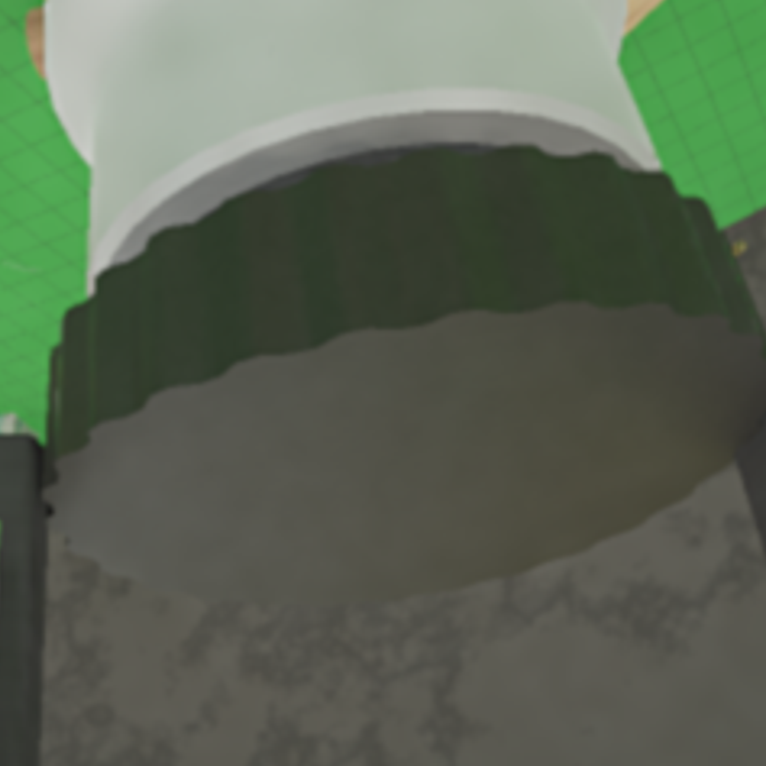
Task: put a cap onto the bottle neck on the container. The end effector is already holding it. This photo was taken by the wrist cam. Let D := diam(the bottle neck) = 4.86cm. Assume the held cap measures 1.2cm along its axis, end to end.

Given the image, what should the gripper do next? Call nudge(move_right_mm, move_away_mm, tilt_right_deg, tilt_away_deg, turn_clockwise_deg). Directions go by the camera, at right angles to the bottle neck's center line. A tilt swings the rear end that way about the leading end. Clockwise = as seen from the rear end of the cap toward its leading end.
nudge(0.0, 0.0, 0, 0, 0)
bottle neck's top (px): x=387, y=300
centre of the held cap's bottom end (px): x=398, y=365
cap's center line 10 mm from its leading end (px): x=417, y=478
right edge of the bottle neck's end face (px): x=661, y=236
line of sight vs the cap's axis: 62°
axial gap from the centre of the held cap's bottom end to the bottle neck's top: 6.3 mm
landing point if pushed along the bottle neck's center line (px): x=387, y=300
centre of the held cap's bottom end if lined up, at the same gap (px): x=398, y=365
